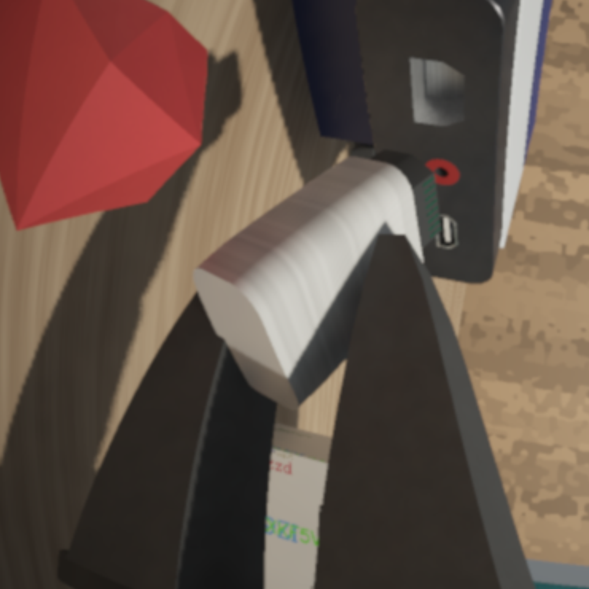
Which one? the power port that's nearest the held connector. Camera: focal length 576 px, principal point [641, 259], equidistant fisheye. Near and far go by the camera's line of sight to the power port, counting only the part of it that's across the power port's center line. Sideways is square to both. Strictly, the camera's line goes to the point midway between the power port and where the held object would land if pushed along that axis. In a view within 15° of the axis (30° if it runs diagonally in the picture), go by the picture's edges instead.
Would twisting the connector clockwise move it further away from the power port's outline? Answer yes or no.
No
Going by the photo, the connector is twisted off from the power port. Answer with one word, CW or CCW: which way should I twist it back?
CW
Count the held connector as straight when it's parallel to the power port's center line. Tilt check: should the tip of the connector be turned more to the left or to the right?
left
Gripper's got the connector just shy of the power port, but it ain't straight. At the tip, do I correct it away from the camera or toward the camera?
Toward
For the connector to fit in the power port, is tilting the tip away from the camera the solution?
No
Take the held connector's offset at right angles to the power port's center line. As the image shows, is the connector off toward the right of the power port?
Yes
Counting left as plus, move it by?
3.7 mm
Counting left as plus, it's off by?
-3.7 mm
